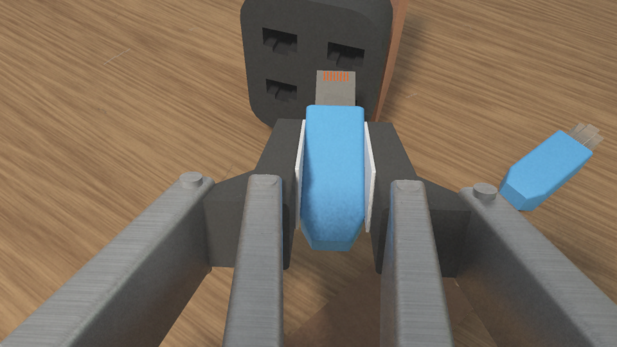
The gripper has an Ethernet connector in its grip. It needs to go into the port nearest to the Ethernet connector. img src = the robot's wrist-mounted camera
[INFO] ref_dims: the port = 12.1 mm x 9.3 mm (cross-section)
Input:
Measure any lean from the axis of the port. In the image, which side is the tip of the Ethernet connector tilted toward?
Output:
Left

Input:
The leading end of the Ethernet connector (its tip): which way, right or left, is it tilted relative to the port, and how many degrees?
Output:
Left, 17°

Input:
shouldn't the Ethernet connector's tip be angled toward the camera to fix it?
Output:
no

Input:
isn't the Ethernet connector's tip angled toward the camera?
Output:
yes
